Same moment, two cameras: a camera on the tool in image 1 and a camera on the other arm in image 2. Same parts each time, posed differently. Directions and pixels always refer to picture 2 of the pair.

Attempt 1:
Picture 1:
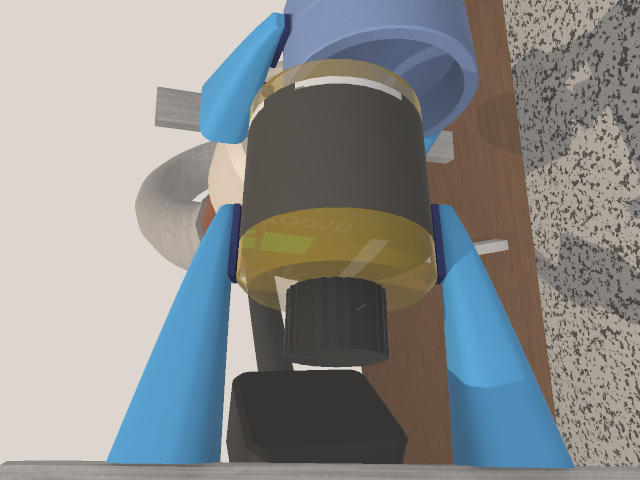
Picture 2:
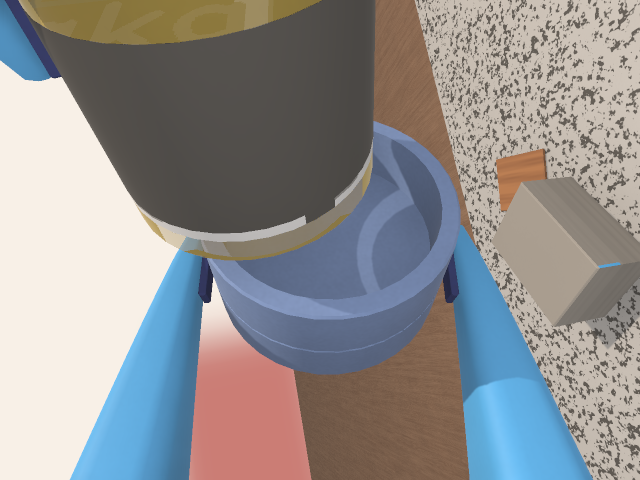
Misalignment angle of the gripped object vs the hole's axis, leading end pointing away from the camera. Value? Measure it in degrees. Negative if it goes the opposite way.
-3

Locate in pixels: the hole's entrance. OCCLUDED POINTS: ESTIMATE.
[328, 199]

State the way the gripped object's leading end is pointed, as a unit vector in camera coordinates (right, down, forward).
[0.08, 0.61, 0.79]

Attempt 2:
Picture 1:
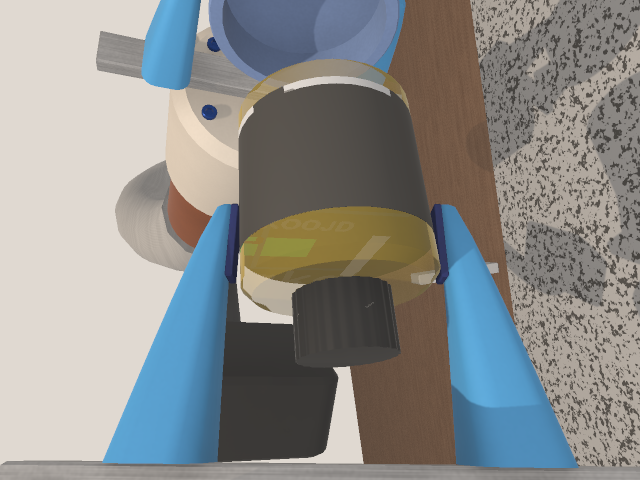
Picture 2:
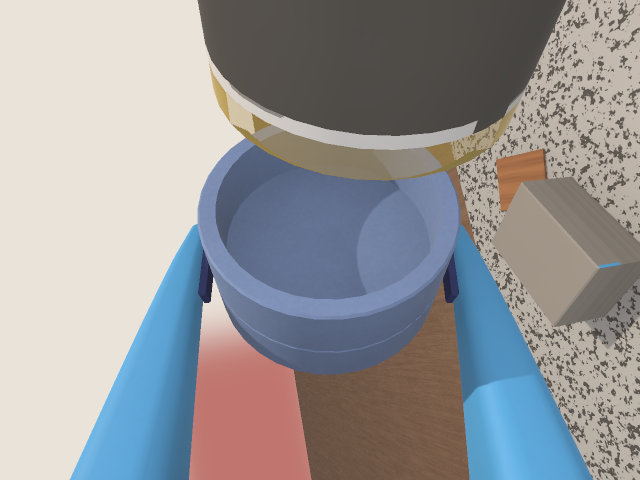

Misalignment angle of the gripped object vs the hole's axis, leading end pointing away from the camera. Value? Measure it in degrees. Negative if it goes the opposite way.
-1

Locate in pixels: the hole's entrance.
[328, 199]

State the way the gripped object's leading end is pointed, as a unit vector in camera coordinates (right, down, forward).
[-0.03, 0.59, 0.81]

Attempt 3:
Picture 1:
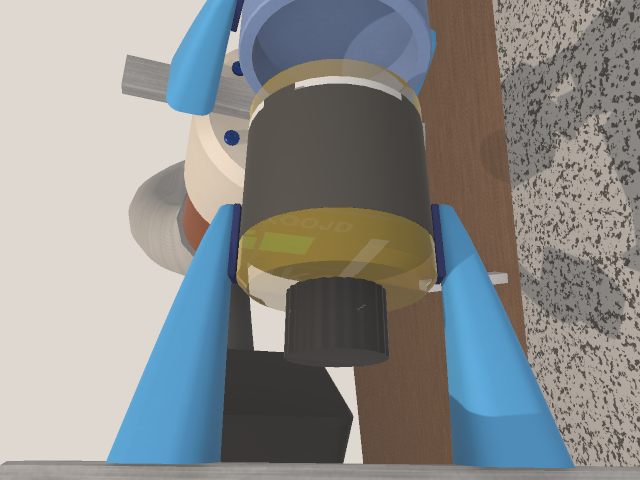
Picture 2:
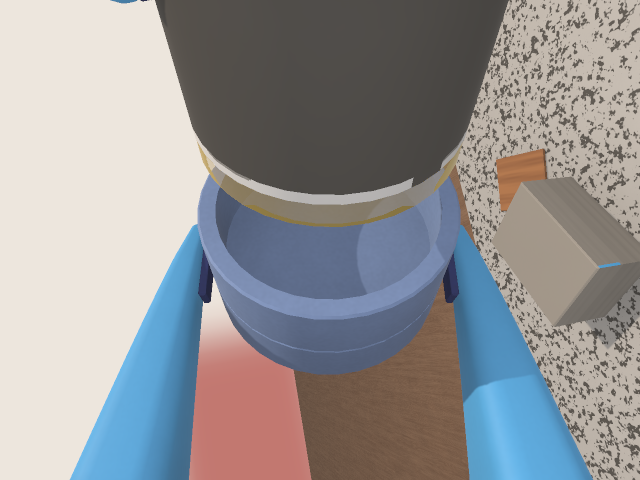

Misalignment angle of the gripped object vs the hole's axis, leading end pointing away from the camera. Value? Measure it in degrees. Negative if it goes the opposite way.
0

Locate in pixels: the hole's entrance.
[328, 199]

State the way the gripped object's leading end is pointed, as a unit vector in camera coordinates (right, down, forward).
[0.01, 0.58, 0.81]

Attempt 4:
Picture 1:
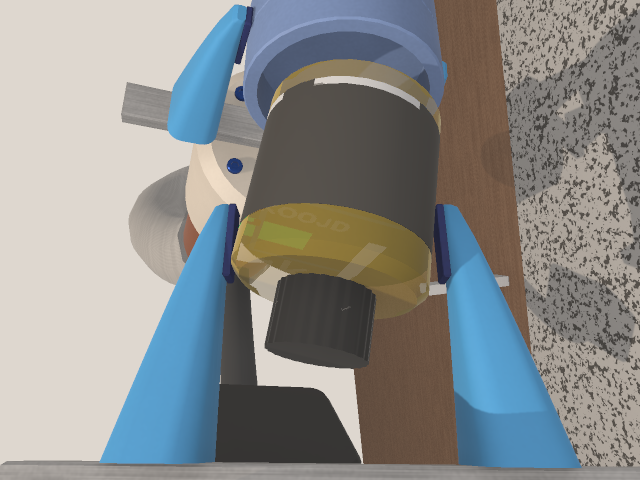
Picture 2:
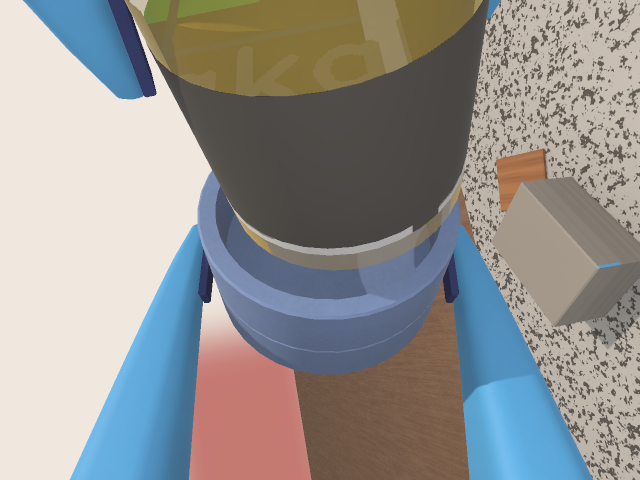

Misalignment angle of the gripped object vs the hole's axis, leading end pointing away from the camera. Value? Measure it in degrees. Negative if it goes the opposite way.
3

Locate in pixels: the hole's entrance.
[328, 199]

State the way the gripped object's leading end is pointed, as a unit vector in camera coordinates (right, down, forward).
[0.16, 0.54, 0.83]

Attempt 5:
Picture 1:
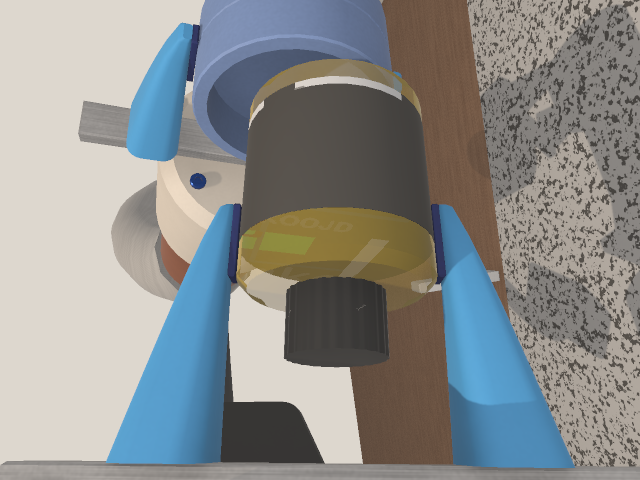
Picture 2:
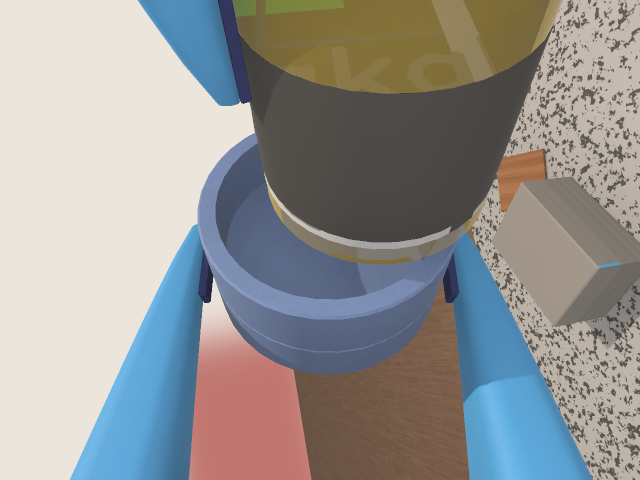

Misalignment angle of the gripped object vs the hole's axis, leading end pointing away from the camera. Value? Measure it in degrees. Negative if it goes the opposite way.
1

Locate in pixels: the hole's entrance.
[328, 199]

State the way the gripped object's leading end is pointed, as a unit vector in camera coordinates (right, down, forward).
[0.05, 0.57, 0.82]

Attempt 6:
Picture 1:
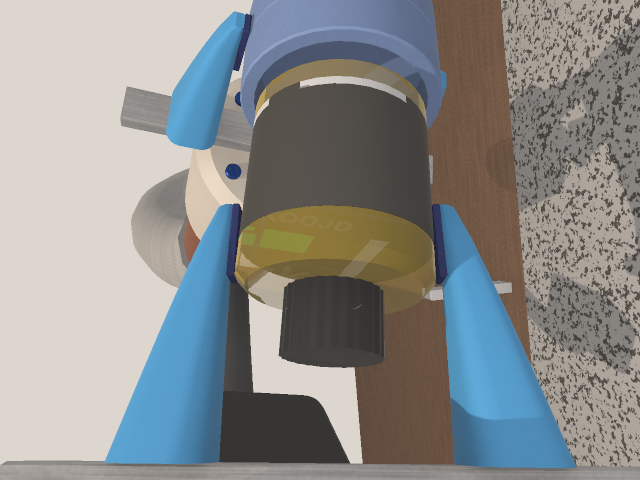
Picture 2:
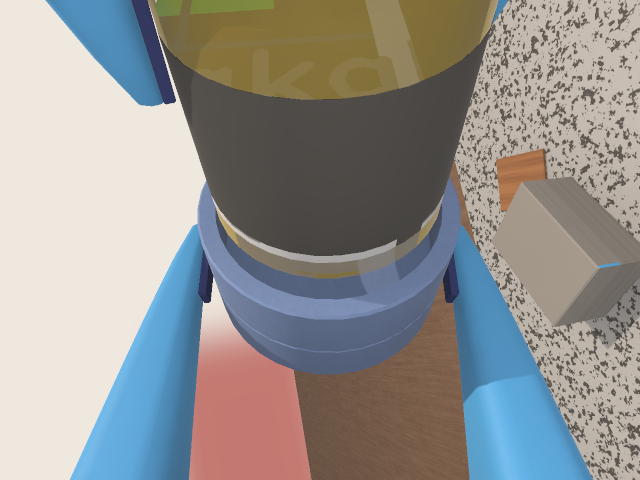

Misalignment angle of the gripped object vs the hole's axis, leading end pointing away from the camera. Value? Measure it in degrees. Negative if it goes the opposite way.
0

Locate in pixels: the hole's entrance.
[328, 199]

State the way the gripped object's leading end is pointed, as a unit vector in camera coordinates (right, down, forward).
[0.03, 0.58, 0.81]
